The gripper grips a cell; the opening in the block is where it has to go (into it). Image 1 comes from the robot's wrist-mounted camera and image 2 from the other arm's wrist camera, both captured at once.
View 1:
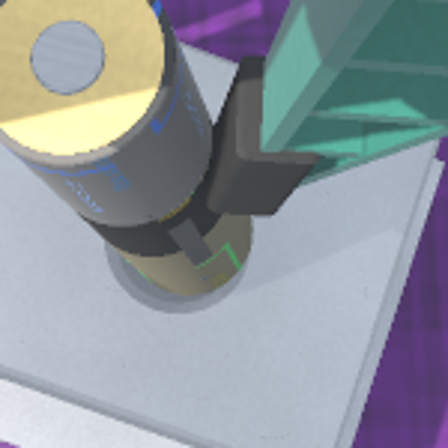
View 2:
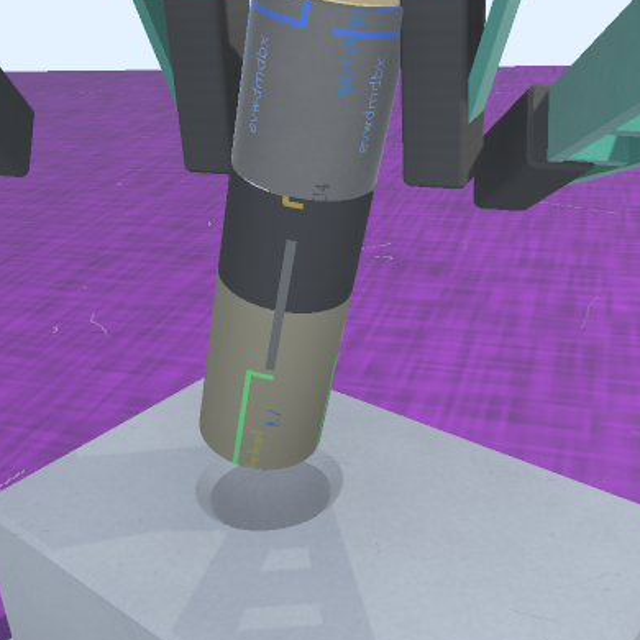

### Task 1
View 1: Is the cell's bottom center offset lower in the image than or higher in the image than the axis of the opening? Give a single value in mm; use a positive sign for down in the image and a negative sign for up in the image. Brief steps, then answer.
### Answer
Bottom at (190, 233), opening at (178, 240)
Gap along the axis ≈ 9.0 mm
Pushed straight in, it lands at (185, 245)
Its miss has a component of 4.4 px down in the image
Scale that way ≈ 6.41 px/mm
Offset = 4.4 / 6.41 = 0.7 mm
Answer: 0.7
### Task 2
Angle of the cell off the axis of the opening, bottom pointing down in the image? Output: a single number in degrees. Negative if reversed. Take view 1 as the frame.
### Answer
2
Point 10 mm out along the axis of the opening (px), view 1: (184, 227)
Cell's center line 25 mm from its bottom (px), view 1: (158, 187)
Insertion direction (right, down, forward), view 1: [-0.08, 0.10, 0.99]
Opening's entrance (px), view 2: (269, 482)
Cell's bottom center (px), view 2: (259, 429)
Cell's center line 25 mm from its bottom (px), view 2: (283, 288)
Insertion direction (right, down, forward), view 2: [0.06, 0.91, 0.40]
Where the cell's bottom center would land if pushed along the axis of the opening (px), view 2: (265, 478)
